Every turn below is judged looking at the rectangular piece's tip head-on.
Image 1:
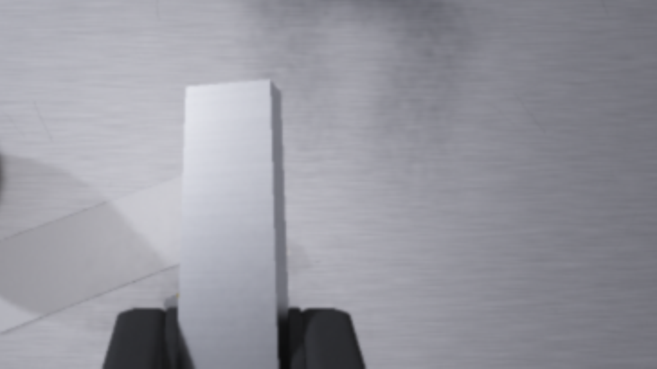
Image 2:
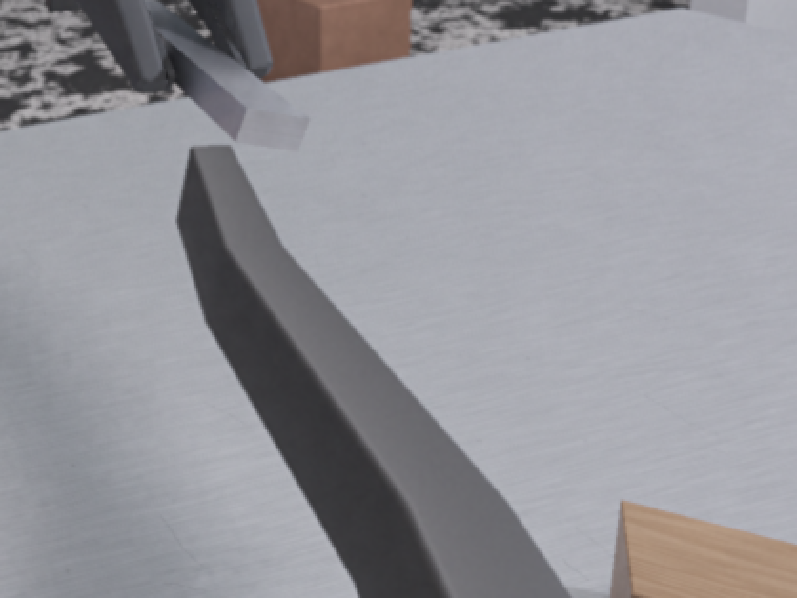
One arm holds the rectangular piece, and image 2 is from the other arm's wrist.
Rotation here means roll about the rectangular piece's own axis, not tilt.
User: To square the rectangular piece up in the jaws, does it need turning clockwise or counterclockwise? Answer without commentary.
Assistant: counterclockwise
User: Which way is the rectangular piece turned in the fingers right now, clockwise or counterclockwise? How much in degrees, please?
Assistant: 17 degrees clockwise
